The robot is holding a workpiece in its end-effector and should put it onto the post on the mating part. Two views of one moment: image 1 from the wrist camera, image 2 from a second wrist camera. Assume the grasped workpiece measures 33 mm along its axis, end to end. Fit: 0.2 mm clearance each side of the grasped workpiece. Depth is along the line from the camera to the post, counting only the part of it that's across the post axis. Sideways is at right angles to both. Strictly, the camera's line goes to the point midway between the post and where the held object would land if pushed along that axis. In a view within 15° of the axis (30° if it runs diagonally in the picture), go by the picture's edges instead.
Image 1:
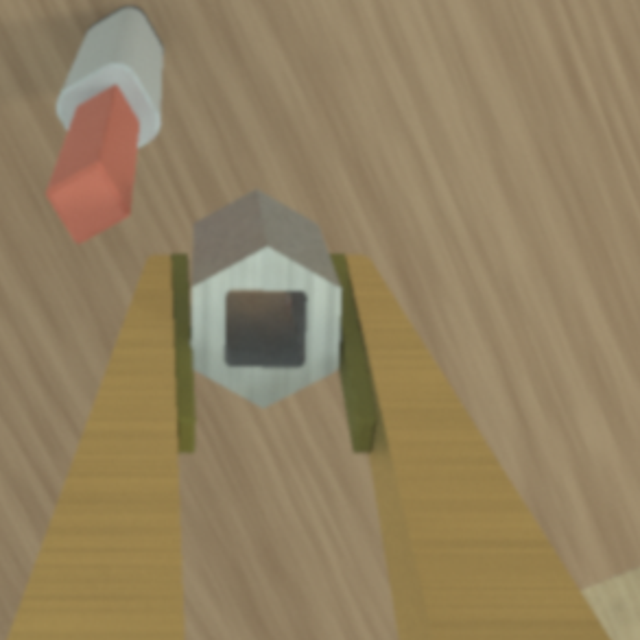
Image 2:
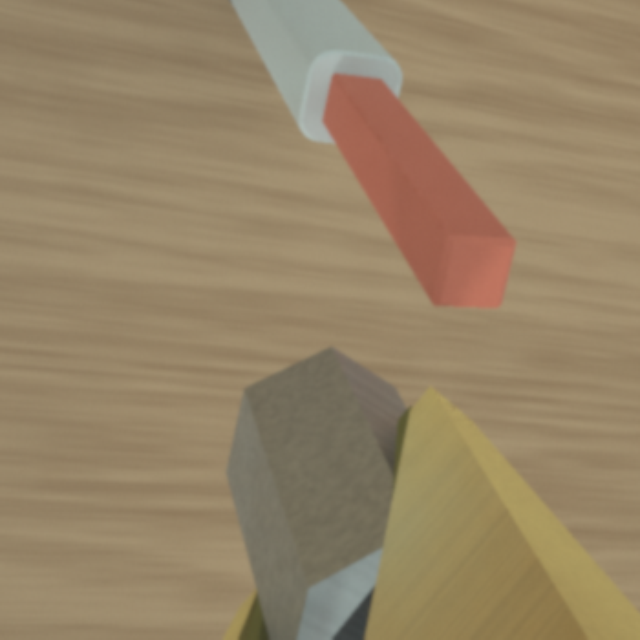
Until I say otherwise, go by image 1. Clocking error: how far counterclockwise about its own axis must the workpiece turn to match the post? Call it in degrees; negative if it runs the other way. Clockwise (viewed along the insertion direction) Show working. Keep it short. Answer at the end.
Across its leading end, its midline runs from (192, 257) to (317, 259)
Matched to the post, that would run from (200, 287) to (309, 228)
So it's rolled about 30° clockwise
Answer: 30
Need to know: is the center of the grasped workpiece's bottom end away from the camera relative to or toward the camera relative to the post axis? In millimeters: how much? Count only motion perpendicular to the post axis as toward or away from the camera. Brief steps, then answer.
Image 1: leading end at (254, 258), post at (87, 204)
Image 2: leading end at (312, 427), post at (476, 275)
Let g be the gap along the axis, d the offset away from image 1's camera, and s the offset to the right in image 1
s ≈ 24.3 mm
In image 1 it looks 2.1 mm out along the axis: 0.25 g + 0.94 d - 0.23 s = 2.1
In image 2 it looks 2.4 mm out along the axis: 0.54 g - 0.81 d + 0.22 s = 2.4
Solving: g = 4.9 mm, d = 6.9 mm
Answer: 6.9 mm away
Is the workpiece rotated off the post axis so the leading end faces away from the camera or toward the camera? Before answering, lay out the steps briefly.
If it were straight, the workpiece would be seen about 17° from end-on
It's seen about 15° from end-on
Its back end leans 17 - 15 = 2° toward the camera, so its leading end points away from the camera
Answer: away
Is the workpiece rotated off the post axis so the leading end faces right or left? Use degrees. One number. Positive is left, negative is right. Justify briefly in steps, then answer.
Leading end at (254, 258)
30 mm back along its center line: (264, 321)
If it were straight, that would be at (268, 327)
The difference has a component of 4.7 px left
At about 8.09 px/mm, that's 4.7 / 8.09 = 0.6 mm
Its back end leans asin(0.6 / 30) = 1° that way, so its leading end points right
Answer: -1
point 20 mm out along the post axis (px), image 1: (79, 241)
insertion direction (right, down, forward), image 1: [0.02, -0.31, 0.95]
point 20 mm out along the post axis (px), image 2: (534, 356)
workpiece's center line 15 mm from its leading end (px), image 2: (343, 507)
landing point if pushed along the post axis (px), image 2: (304, 404)
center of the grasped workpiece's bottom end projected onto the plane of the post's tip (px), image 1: (252, 249)
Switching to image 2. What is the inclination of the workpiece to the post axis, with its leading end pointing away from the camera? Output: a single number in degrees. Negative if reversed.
-1
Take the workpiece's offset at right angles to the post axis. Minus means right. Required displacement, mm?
-25.0 mm
